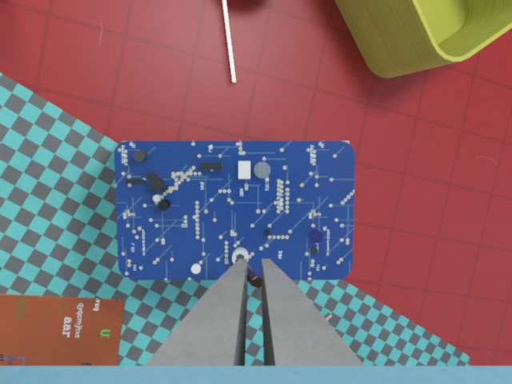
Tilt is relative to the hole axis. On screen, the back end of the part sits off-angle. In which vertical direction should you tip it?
Down
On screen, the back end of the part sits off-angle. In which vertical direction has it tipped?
Up
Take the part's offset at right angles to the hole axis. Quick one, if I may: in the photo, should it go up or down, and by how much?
Down, 1.5 mm
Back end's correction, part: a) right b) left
b
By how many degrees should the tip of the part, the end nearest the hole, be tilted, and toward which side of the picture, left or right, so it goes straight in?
8° to the right
